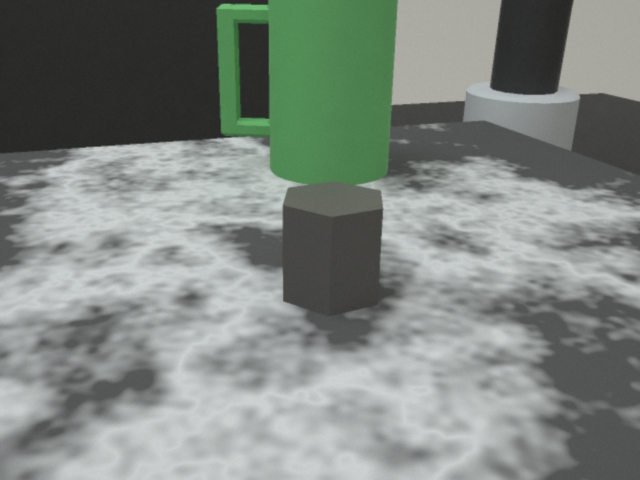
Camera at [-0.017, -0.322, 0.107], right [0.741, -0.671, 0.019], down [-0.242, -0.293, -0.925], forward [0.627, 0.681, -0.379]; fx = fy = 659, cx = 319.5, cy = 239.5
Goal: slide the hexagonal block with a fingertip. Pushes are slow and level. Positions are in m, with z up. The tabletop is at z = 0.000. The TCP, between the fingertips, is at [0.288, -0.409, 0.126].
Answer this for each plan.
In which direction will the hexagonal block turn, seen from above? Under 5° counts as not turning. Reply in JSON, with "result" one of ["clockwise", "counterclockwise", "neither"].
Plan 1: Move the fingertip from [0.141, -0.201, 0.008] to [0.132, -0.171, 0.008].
{"result": "neither"}
